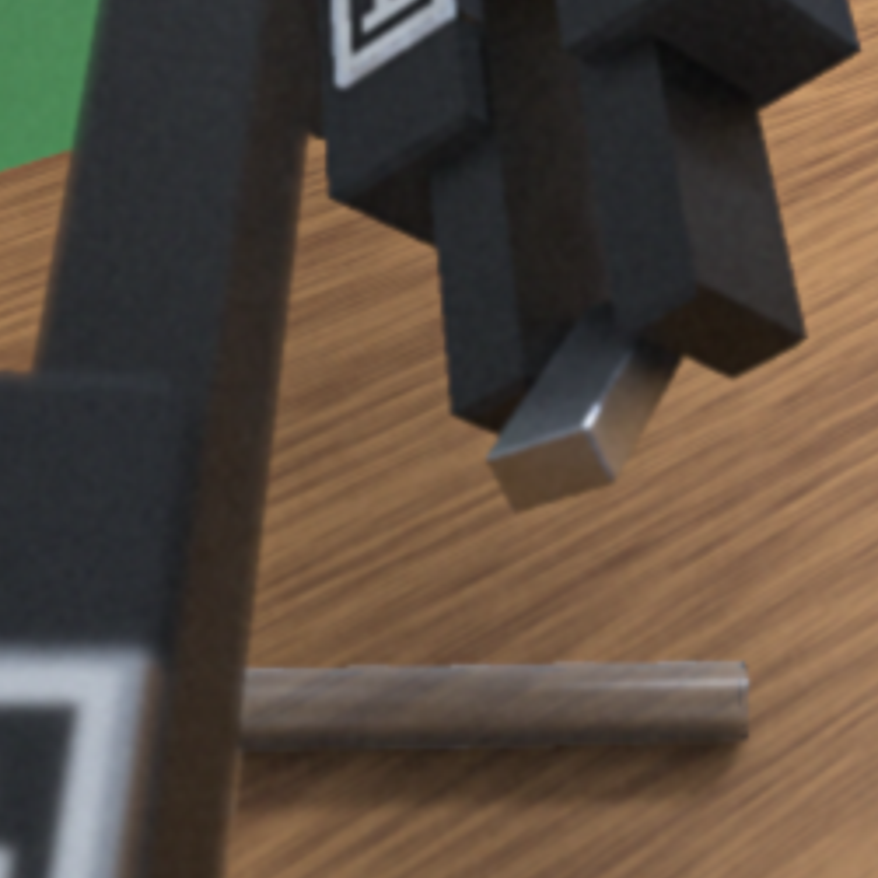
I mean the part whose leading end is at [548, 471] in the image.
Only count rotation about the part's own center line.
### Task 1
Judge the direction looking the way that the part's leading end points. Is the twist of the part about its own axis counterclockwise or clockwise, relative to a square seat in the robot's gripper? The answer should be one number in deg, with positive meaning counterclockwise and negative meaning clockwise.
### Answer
9

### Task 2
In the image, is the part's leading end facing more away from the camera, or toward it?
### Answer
Toward
